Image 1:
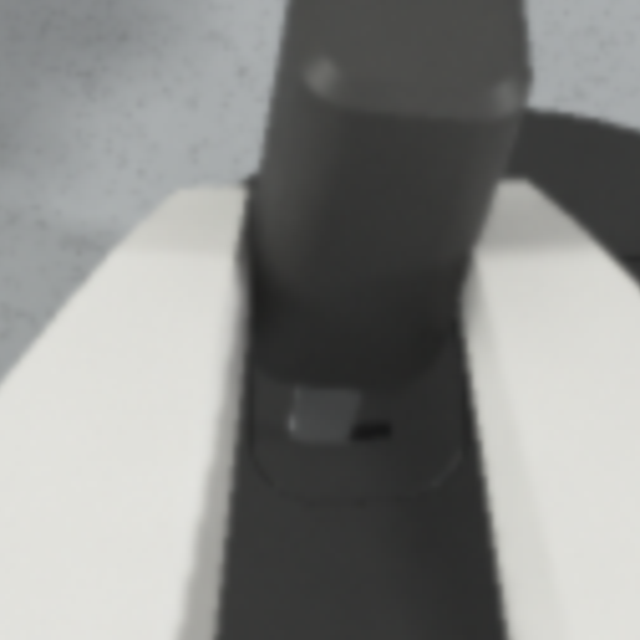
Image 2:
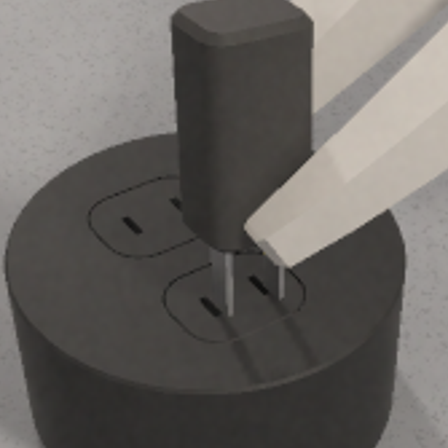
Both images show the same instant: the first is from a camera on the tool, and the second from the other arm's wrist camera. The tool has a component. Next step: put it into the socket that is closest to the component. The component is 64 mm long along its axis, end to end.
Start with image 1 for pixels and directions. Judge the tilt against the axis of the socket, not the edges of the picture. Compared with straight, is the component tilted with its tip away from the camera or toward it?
It's tilted with its tip away from the camera.
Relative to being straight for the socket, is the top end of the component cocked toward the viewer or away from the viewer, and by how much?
Toward the viewer, 5°
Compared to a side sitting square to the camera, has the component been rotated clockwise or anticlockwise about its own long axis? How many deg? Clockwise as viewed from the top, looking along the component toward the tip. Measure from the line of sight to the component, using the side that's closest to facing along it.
12° anticlockwise
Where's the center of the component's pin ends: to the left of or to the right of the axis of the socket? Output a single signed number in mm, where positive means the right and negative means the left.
-4.2
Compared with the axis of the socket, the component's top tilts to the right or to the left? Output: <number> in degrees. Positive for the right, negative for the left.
+9
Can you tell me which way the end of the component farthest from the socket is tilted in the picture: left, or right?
Right
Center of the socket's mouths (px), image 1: (355, 381)
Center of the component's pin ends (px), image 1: (317, 384)
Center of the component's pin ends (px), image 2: (248, 301)
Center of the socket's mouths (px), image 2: (234, 295)
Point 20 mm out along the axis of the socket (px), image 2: (233, 224)
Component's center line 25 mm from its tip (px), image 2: (246, 198)
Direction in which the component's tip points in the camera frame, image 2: [-0.05, 0.77, 0.63]
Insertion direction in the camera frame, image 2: [-0.07, 0.65, 0.75]
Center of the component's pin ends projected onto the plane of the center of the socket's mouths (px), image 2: (249, 305)
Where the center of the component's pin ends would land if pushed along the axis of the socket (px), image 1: (317, 390)
